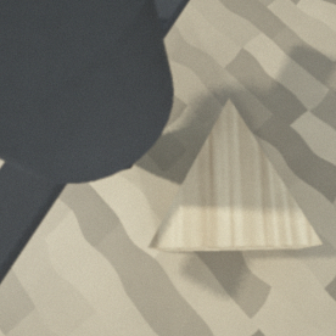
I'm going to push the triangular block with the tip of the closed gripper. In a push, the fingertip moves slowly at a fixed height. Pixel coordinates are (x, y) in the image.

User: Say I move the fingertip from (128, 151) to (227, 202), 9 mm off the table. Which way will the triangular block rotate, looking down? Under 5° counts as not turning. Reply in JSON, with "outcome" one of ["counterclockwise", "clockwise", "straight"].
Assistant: {"outcome": "straight"}

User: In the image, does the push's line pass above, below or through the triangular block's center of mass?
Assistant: Through it
